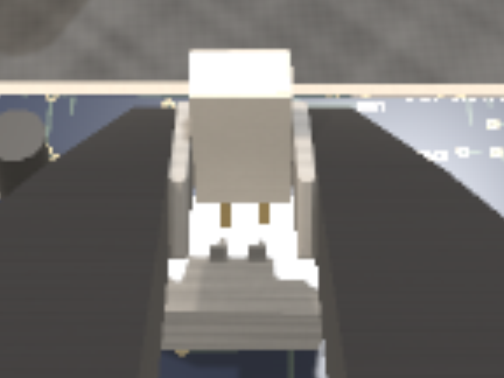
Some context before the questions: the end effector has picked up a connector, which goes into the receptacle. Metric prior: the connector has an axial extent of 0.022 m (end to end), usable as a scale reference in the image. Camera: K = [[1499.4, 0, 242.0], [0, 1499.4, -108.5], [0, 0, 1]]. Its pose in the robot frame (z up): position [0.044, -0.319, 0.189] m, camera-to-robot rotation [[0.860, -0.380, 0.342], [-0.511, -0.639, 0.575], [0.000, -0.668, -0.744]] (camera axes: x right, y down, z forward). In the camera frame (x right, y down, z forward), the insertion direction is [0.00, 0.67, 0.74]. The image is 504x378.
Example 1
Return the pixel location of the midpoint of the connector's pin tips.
(244, 221)
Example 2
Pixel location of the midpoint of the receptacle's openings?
(237, 252)
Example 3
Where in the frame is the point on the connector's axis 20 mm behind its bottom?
(240, 90)
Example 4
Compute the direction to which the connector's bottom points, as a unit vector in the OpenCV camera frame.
[0.02, 0.68, 0.73]
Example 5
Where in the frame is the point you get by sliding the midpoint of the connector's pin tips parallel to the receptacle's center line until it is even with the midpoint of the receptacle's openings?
(244, 231)
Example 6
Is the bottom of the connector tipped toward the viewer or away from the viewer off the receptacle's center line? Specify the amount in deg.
Toward, 1 degree
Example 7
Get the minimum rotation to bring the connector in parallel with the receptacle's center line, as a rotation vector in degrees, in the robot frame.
[1, 0, 0]
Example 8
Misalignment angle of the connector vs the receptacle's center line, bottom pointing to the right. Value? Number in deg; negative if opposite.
1
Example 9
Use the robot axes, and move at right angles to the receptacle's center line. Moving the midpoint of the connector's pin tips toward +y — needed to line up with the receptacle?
No
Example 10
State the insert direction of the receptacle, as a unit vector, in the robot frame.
[0.00, 0.00, -1.00]
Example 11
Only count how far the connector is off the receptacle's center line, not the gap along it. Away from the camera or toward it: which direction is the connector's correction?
Toward the camera.
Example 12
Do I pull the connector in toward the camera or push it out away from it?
Pull it in toward the camera, 2 mm.
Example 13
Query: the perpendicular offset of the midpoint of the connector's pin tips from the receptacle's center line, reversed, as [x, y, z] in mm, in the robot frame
[-1.6, -1.5, 0.0]
